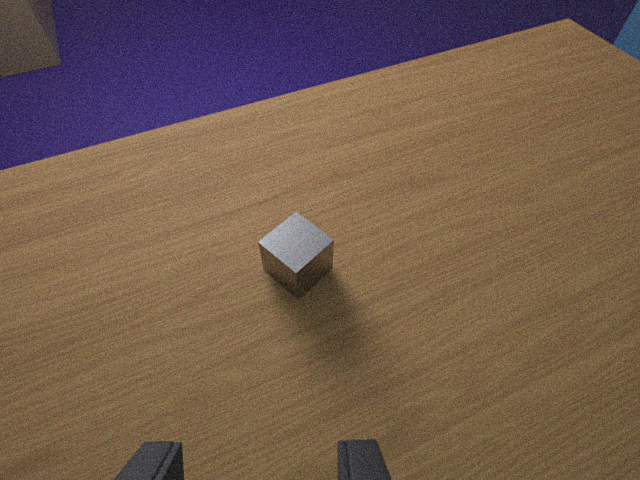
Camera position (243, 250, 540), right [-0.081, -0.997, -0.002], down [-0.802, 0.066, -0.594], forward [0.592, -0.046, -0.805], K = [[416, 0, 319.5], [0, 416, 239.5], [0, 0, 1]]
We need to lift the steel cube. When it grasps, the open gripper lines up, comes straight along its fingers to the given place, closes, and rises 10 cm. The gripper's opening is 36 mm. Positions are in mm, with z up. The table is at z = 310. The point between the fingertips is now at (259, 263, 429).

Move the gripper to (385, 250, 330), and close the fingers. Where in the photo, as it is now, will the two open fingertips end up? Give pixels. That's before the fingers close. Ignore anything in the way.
(272, 259) and (332, 258)

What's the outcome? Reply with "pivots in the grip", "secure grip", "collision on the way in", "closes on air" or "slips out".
collision on the way in

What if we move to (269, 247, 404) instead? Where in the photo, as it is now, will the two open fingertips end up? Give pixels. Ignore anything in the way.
(263, 439) and (382, 438)

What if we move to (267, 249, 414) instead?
(251, 440) and (381, 439)
